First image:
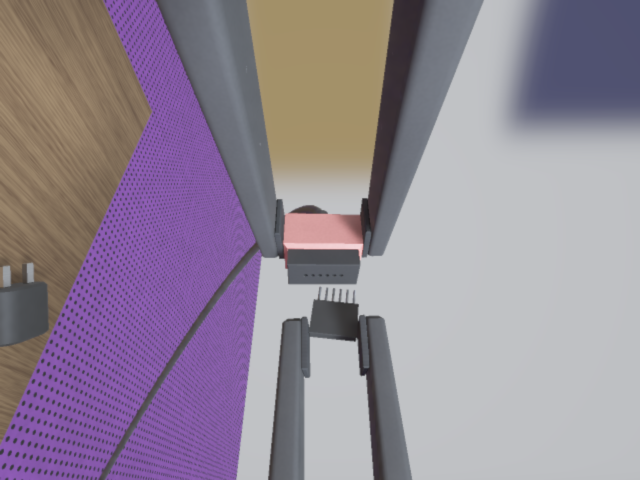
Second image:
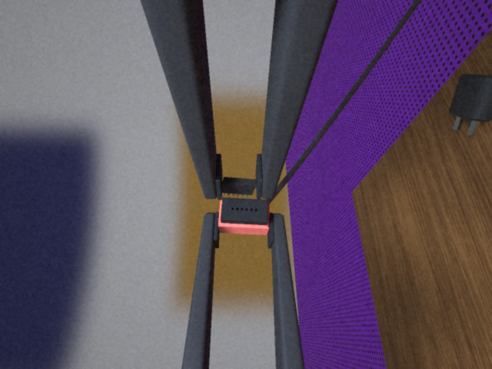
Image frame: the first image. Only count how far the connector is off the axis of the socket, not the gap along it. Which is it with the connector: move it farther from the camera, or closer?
Move it closer to the camera, 7.7 mm.

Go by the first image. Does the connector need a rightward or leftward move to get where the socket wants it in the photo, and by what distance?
Leftward, 5.0 mm

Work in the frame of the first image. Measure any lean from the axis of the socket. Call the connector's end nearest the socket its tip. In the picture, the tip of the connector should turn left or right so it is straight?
left

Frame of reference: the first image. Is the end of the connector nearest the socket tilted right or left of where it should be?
right
